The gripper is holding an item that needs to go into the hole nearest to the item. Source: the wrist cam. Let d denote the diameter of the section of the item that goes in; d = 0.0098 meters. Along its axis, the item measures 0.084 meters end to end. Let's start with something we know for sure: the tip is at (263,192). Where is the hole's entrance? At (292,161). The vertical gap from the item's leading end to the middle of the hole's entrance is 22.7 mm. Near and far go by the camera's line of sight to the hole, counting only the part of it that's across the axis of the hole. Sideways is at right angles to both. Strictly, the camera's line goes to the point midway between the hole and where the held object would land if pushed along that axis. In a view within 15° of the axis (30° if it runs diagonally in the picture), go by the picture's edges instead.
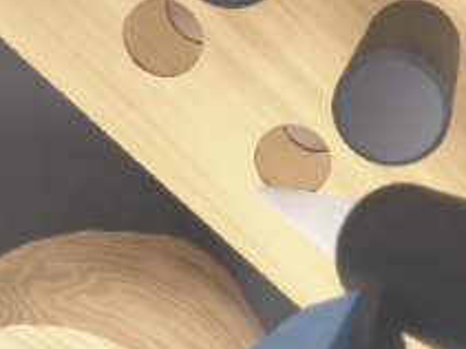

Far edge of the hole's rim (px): (274,192)
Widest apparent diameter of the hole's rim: 79 px
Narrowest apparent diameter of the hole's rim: 72 px
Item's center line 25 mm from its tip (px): (327,220)
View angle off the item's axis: 19.4 deg
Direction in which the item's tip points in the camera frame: [-0.51, -0.17, 0.84]
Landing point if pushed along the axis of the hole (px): (290,146)

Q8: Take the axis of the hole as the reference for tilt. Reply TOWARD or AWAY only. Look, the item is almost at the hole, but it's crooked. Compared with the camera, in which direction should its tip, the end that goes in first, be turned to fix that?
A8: TOWARD

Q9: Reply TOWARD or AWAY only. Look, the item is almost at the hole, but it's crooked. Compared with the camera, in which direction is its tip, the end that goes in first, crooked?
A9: AWAY

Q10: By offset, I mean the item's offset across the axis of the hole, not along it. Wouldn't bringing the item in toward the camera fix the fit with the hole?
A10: No

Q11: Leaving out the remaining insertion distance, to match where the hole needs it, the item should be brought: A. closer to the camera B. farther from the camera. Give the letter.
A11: B

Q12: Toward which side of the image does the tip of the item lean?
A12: Left

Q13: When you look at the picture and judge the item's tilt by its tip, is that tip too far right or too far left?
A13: The tip is too far left.

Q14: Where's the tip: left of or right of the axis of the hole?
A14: Left

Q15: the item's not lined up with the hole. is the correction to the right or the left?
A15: to the right
